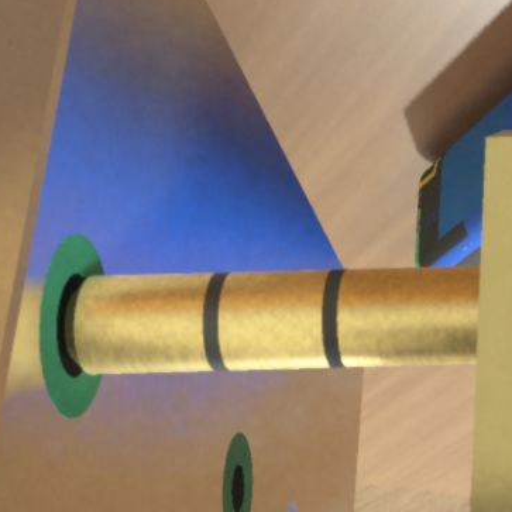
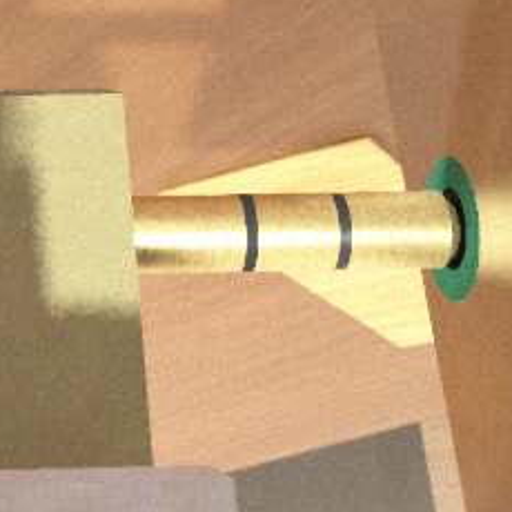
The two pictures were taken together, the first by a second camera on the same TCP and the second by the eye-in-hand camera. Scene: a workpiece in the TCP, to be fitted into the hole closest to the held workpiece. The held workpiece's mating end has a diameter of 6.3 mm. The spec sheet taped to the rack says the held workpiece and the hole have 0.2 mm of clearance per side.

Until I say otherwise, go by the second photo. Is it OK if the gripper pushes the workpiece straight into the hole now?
Yes. It's lined up and straight, so slide it straight in.
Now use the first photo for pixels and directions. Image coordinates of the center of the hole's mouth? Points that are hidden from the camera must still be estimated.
(75, 325)
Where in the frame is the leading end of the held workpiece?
(77, 325)
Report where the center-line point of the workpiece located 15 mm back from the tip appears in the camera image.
(309, 318)
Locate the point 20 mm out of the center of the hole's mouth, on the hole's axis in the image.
(383, 316)
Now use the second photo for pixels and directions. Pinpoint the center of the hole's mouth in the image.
(451, 228)
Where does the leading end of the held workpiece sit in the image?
(449, 229)
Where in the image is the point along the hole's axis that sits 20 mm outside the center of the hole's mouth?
(209, 232)
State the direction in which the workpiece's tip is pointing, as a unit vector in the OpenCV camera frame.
[1.00, -0.02, 0.02]
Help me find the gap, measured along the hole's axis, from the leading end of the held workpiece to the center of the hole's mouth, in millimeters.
0
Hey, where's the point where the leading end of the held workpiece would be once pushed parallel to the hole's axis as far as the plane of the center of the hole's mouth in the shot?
(451, 229)
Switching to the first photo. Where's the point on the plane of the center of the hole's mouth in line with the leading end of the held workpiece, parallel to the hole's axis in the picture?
(75, 325)
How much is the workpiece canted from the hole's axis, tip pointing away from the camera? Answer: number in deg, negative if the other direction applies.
0
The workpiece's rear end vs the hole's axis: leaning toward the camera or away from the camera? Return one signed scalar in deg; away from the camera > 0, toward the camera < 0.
0
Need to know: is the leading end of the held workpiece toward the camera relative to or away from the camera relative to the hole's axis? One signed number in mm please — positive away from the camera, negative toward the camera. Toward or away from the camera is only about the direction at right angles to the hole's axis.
0
